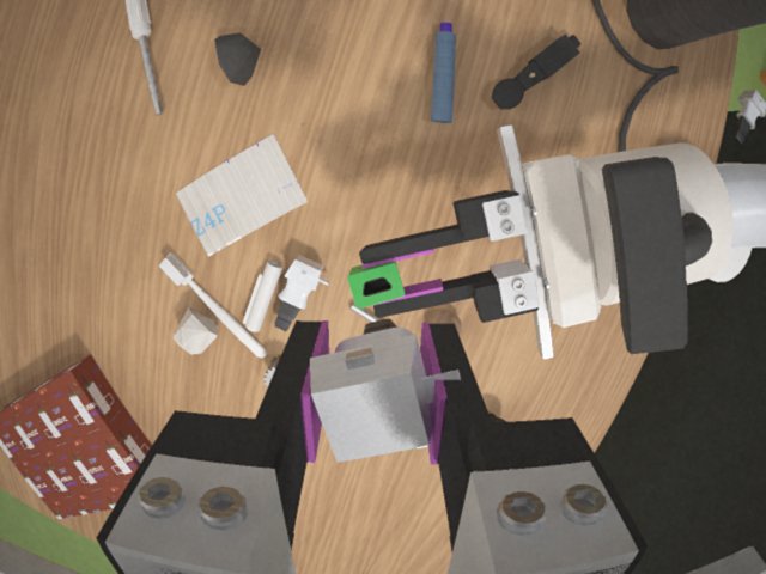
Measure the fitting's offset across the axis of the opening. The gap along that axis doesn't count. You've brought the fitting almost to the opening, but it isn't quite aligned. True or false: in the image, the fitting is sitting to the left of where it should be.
False
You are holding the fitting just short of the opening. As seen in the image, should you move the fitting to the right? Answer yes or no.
No
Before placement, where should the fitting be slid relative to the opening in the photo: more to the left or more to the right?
It should be slid more to the left.
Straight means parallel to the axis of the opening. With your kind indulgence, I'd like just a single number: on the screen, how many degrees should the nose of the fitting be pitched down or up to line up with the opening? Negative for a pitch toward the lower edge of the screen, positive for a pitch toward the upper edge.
-1.6°
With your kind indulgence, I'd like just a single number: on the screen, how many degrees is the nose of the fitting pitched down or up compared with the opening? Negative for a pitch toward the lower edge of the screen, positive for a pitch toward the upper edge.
+1.6°
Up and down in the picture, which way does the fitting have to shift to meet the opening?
Down
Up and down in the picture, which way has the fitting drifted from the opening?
Up
